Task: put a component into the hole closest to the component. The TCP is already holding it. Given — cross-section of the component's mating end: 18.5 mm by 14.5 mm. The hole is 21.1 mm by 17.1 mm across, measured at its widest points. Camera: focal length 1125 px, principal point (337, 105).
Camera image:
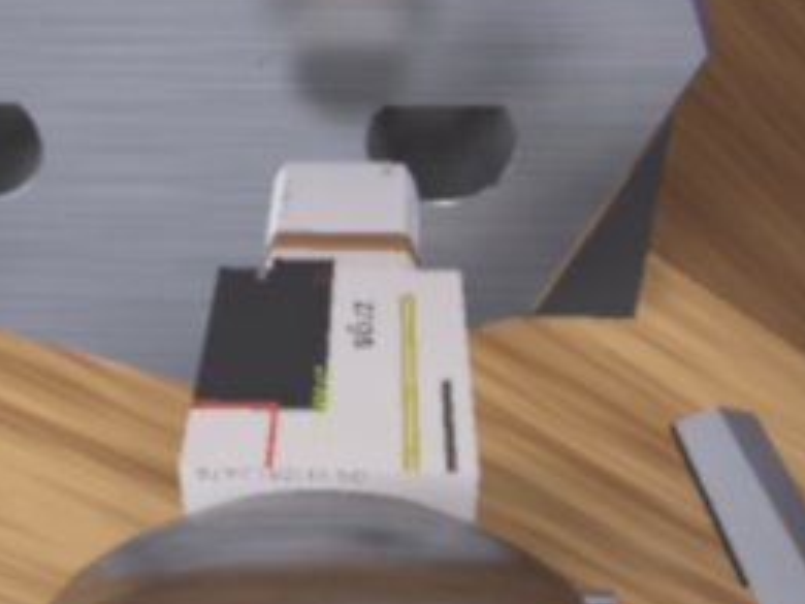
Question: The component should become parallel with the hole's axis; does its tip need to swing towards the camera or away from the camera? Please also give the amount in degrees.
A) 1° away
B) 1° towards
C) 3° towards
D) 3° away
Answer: C

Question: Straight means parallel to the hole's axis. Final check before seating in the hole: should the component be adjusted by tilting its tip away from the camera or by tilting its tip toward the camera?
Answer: It should be adjusted by tilting its tip 3° toward the camera.

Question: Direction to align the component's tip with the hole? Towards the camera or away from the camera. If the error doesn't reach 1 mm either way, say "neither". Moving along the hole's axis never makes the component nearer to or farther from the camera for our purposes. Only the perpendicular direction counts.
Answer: Away

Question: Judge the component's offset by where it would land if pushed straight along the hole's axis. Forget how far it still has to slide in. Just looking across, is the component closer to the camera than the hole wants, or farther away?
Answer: closer
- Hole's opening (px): (441, 145)
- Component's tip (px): (345, 194)
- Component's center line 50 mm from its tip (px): (329, 508)
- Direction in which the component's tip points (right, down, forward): [0.04, -0.51, 0.86]
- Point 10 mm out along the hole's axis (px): (444, 189)
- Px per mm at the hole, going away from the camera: 5.7
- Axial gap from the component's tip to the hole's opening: 14.3 mm
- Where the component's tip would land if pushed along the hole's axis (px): (347, 131)
